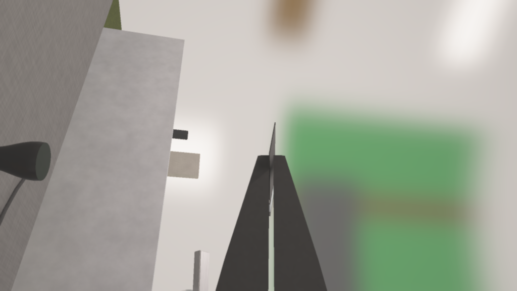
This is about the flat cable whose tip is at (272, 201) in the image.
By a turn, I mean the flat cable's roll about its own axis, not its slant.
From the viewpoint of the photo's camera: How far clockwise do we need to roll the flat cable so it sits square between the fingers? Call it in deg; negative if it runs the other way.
-8
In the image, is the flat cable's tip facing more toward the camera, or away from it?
Away
